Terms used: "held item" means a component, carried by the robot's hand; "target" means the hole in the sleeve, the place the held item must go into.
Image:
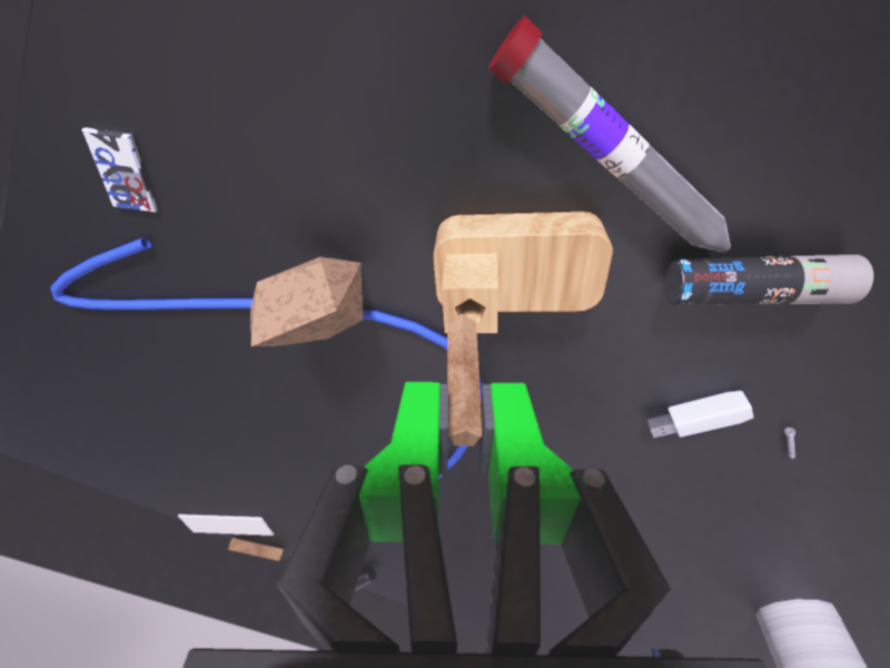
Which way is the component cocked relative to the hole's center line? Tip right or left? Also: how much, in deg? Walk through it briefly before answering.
Tip at (461, 323)
30 mm back along its center line: (463, 394)
If it were straight, that would be at (457, 386)
The difference has a component of 6.5 px right
At about 3.36 px/mm, that's 6.5 / 3.36 = 1.9 mm
Its back end leans asin(1.9 / 30) = 4° that way, so its tip points left
Final answer: Left, 4°
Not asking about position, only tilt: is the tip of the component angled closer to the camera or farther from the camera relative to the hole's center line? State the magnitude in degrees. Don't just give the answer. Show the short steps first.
If it were straight, the component would be seen about 39° from end-on
It's seen about 45° from end-on
Its back end leans 45 - 39 = 6° farther from the camera, so its tip points closer to the camera
Final answer: Closer, 6°
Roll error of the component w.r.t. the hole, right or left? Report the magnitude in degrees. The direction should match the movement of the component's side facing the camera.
Right, 4°
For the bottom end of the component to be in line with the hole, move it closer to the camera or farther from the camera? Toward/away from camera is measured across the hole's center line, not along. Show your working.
Tip at (461, 323), hole at (470, 311)
Gap along the axis ≈ 2.6 mm
Pushed straight in, it lands at (462, 318)
Its miss has a component of 7.6 px farther from the camera
Scale that way ≈ 2.27 px/mm
Offset = 7.6 / 2.27 = 3.3 mm
Final answer: Closer
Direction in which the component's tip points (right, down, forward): [0.01, -0.73, 0.68]
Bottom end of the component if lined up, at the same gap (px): (470, 316)
